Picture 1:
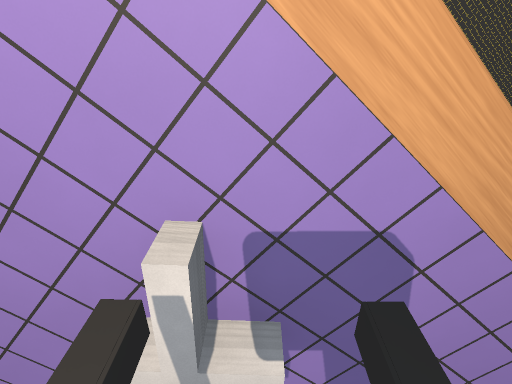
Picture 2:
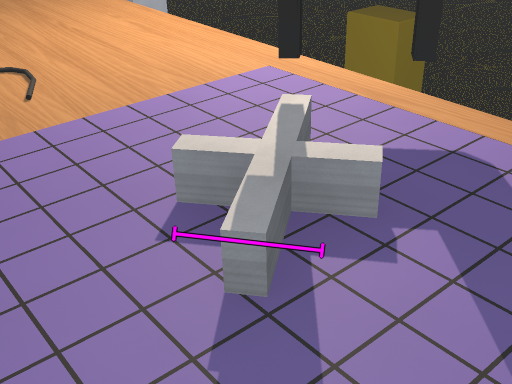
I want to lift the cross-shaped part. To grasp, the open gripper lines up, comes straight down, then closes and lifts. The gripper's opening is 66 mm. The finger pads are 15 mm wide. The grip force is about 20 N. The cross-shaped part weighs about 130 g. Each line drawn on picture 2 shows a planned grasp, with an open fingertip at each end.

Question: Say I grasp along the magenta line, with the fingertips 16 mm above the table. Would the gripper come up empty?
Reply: No.
